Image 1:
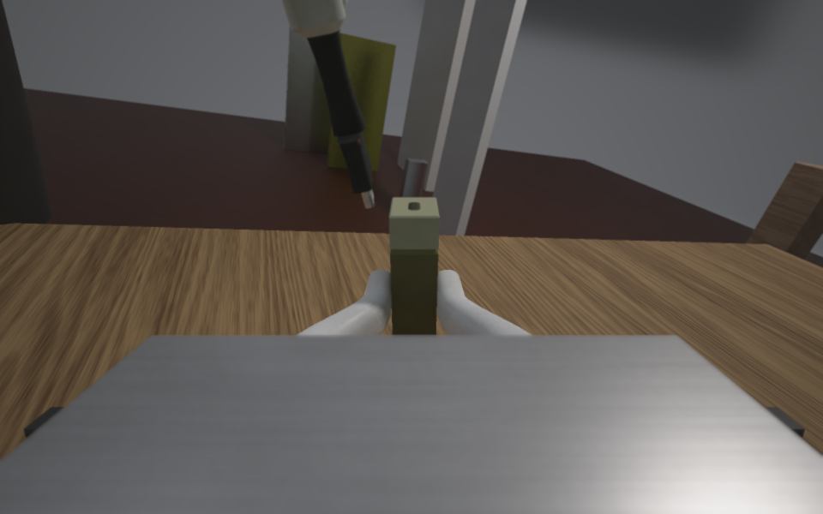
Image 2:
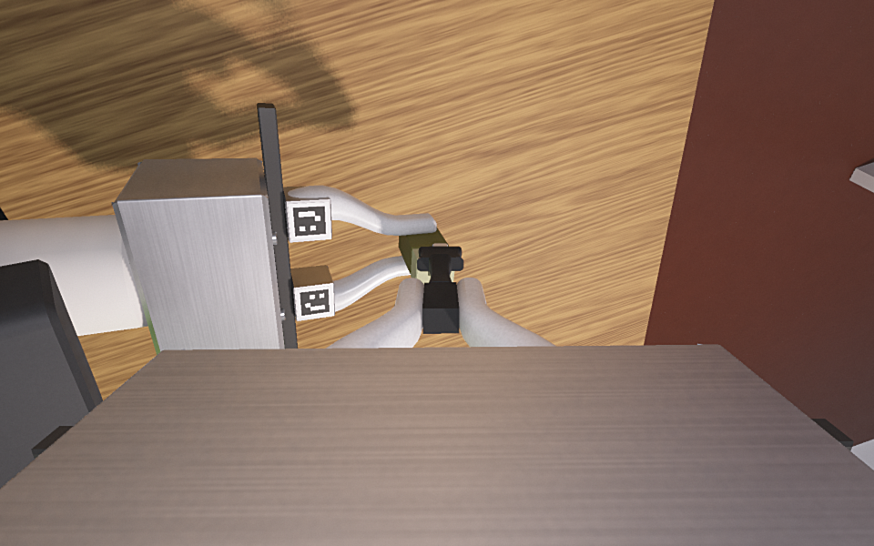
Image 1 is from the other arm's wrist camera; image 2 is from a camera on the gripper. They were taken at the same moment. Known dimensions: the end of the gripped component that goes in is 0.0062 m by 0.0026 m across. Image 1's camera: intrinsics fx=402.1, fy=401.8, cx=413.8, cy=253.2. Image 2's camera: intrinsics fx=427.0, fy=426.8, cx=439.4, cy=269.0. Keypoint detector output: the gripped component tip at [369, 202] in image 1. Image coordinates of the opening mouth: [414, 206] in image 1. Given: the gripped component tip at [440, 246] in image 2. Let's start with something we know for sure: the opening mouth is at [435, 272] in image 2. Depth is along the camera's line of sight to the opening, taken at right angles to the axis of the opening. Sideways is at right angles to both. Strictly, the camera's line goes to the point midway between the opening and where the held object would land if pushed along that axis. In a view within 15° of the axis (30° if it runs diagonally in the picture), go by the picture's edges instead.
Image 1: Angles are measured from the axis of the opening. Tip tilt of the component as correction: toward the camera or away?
As correction, the tip should be tilted 16° toward the camera.
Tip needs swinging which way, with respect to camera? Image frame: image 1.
Toward the camera.
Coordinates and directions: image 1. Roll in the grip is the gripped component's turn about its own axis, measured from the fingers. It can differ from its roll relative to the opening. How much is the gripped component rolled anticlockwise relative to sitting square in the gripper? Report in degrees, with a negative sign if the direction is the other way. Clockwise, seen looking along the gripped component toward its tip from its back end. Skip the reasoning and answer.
0
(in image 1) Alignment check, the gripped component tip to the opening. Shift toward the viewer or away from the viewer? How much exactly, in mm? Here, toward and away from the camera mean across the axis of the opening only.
Toward, 1 mm
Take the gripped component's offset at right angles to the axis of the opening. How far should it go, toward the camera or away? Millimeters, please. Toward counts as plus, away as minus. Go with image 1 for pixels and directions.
+1 mm
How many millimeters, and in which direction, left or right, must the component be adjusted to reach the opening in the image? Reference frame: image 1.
13 mm, right
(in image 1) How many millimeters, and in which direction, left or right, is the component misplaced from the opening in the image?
13 mm, left
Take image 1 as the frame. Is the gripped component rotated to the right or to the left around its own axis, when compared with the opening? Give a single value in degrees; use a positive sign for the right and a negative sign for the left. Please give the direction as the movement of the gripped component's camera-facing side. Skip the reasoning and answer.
4
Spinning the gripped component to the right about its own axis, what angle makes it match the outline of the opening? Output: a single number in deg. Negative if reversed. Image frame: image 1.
-4
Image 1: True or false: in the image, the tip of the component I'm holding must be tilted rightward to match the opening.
False
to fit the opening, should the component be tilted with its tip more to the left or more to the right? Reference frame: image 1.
left
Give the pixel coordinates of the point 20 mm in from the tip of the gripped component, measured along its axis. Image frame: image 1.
[351, 136]
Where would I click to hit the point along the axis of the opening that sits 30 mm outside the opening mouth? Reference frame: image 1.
[414, 91]
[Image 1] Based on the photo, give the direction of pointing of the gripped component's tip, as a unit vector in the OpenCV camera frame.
[0.15, 0.74, 0.65]
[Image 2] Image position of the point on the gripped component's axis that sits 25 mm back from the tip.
[440, 267]
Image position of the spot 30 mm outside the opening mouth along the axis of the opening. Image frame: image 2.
[457, 312]
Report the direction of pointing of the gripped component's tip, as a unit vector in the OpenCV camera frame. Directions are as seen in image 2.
[0.00, -0.34, 0.94]
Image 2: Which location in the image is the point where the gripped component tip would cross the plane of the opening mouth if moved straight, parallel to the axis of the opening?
[439, 245]
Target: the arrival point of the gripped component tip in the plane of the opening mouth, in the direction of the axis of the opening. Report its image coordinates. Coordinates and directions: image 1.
[369, 205]
